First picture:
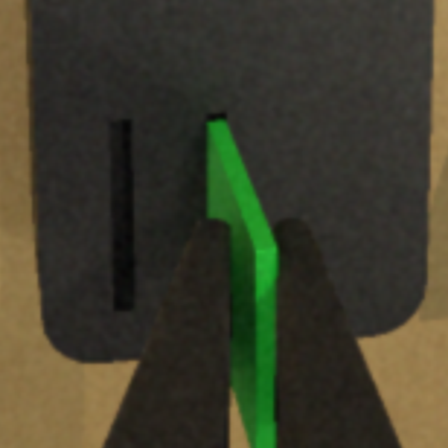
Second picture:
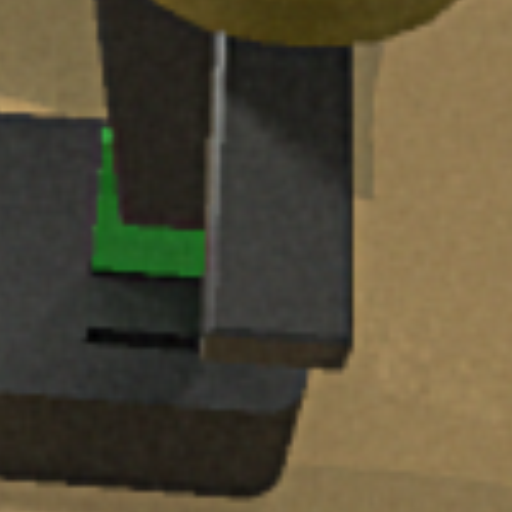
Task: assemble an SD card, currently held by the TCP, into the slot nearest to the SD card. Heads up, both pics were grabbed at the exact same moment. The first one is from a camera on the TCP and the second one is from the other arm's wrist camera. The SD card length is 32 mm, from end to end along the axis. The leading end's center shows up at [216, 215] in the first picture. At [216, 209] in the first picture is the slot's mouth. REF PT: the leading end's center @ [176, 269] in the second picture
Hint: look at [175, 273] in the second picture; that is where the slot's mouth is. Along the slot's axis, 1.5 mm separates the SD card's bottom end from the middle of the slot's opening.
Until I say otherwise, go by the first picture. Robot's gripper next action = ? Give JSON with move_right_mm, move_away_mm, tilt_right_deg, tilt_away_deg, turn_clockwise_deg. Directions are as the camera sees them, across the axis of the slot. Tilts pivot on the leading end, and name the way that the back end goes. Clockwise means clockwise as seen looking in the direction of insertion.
{"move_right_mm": 0.2, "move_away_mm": 0.1, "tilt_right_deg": 0, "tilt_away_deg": 0, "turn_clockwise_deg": 0}
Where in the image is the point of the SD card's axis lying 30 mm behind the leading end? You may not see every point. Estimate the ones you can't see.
[263, 350]
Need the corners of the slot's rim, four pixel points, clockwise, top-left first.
[204, 113], [227, 112], [227, 301], [206, 303]
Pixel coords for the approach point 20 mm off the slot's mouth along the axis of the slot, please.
[245, 292]
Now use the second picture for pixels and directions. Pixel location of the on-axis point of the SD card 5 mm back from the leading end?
[179, 250]
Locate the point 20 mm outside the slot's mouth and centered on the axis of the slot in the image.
[186, 196]
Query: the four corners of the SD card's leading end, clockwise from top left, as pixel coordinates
[93, 256], [260, 269], [260, 282], [92, 269]
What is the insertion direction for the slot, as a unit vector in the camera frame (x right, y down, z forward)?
[-0.01, 0.61, 0.79]
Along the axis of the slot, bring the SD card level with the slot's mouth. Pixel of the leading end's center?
[175, 274]
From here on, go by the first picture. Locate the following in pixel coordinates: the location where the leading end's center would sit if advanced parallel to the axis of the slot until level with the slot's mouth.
[214, 209]
